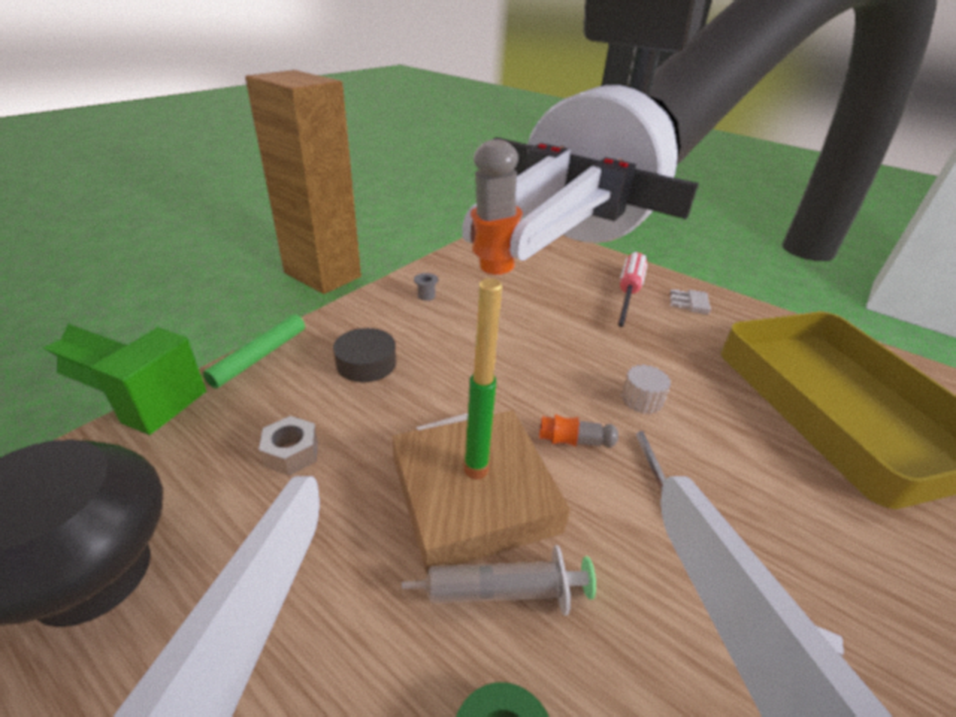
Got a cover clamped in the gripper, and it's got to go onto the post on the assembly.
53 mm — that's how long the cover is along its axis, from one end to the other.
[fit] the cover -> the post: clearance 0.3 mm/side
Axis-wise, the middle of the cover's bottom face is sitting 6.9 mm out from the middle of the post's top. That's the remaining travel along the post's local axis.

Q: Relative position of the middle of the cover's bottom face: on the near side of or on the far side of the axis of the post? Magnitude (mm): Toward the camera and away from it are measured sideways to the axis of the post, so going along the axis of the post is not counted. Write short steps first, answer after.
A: Lower end at (496, 265), post at (490, 283)
Gap along the axis ≈ 6.9 mm
Pushed straight on, it lands at (495, 279)
Its miss has a component of 4.0 px to the far side
Scale that way ≈ 1.11 px/mm
Offset = 4.0 / 1.11 = 3.6 mm
Answer: far side, 3.6 mm
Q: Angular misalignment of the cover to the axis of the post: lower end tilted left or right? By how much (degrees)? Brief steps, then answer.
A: Lower end at (496, 265)
50 mm back along its center line: (495, 150)
If it were straight, that would be at (507, 148)
The difference has a component of 11.3 px left
At about 2.63 px/mm, that's 11.3 / 2.63 = 4.3 mm
Its rear end leans asin(4.3 / 50) = 5° that way, so its lower end points right
Answer: right, 5°
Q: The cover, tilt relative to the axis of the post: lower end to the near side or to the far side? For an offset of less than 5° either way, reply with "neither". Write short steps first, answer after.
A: If it were straight, the cover would be seen about 62° from end-on
It's seen about 59° from end-on
Its rear end leans 62 - 59 = 3° to the near side, so its lower end points to the far side
Answer: neither
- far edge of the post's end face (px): (491, 278)
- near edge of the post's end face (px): (490, 287)
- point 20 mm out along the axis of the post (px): (494, 241)
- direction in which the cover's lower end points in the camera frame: [0.04, 0.75, 0.66]
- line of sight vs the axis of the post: 60°
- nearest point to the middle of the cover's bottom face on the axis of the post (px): (492, 269)
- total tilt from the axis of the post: 6°
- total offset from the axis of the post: 4.2 mm
